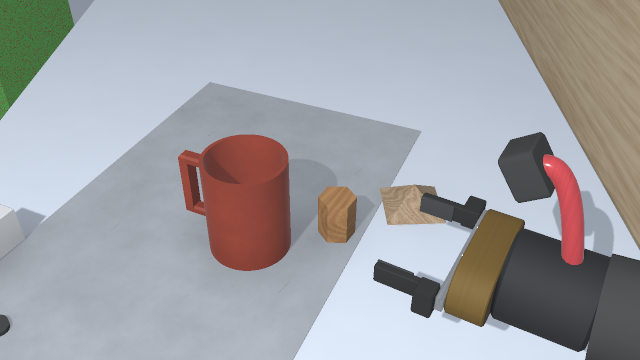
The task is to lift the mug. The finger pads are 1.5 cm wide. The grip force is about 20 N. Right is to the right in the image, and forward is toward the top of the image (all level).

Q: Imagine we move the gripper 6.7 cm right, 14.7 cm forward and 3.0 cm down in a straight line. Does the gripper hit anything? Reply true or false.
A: false
